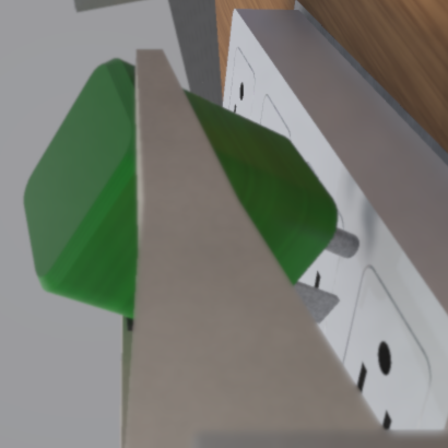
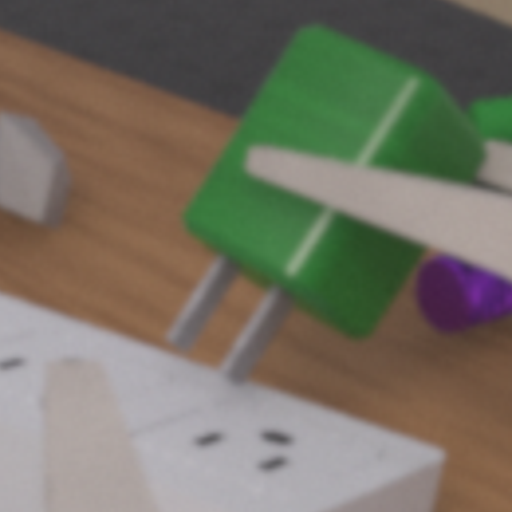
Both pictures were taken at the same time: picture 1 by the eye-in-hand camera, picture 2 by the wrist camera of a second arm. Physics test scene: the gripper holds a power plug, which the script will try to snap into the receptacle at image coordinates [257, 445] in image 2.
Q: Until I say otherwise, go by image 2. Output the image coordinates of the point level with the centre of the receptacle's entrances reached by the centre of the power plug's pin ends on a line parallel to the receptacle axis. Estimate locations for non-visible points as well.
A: (210, 398)
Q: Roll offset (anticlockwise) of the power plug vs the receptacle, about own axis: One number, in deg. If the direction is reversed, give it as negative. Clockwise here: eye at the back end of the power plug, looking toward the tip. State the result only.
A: -4
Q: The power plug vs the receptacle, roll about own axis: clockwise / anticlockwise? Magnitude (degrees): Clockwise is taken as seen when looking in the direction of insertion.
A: Clockwise, 4 degrees
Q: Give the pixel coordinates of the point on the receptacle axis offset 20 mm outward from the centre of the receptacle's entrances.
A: (279, 330)
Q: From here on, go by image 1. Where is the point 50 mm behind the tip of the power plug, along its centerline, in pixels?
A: (114, 184)
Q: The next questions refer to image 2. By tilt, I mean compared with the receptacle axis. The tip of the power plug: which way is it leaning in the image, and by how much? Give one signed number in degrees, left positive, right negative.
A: 23°
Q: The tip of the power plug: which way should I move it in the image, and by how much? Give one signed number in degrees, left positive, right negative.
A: -23°
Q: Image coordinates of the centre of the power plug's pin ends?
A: (215, 371)
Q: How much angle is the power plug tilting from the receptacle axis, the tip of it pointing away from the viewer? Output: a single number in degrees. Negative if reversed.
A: -19
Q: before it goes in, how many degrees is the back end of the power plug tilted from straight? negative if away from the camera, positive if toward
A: -19°
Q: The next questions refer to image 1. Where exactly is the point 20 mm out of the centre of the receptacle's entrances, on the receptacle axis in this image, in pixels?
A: (267, 383)
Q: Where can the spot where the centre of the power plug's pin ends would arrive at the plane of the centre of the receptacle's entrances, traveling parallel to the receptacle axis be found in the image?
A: (358, 269)
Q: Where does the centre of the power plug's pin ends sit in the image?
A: (332, 269)
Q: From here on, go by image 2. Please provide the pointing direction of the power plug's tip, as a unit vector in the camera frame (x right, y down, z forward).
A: [-0.53, 0.84, 0.12]
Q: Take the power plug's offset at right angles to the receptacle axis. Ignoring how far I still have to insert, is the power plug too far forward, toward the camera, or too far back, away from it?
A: It's too far back.
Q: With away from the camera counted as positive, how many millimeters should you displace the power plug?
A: -20 mm
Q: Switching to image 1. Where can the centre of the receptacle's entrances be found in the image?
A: (378, 383)
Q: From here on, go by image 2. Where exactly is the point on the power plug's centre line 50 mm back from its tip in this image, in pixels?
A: (373, 127)
